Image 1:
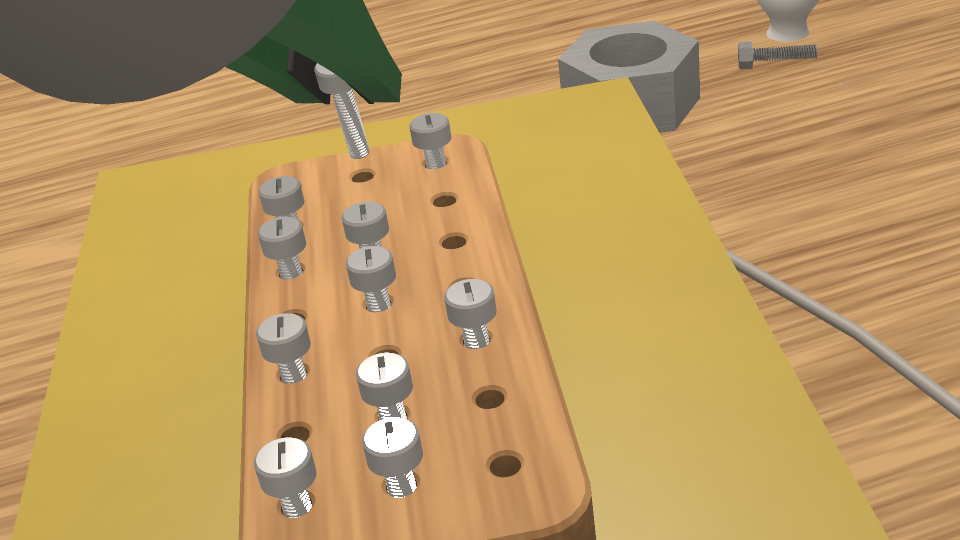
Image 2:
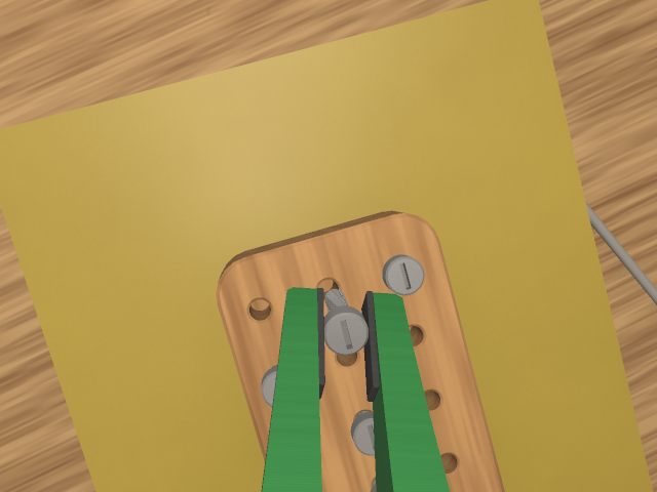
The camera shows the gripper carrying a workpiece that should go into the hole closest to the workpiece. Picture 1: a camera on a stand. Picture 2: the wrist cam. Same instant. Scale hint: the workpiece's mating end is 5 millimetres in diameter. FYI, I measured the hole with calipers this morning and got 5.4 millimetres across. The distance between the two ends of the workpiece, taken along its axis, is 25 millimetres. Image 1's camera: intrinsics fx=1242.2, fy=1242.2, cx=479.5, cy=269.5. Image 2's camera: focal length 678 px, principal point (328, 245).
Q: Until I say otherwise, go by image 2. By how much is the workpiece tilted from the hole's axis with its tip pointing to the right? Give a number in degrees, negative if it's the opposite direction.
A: 0.9
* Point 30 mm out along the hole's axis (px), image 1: (338, 61)
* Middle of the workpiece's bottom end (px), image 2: (334, 298)
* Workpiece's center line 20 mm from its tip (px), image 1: (340, 83)
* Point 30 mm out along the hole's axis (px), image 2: (343, 312)
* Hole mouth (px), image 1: (362, 175)
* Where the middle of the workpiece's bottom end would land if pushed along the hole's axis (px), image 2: (331, 293)
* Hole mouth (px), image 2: (328, 290)
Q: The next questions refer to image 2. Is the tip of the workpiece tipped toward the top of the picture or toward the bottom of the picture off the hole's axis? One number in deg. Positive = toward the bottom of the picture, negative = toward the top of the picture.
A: -8.1
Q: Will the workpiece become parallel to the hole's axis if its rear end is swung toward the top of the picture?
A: Yes
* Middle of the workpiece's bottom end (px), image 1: (359, 153)
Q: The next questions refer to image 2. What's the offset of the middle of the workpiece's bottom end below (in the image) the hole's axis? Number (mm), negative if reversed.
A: 0.9
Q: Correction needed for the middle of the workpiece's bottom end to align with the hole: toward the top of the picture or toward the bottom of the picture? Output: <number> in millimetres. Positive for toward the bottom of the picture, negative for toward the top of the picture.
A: -0.9
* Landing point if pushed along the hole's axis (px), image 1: (364, 177)
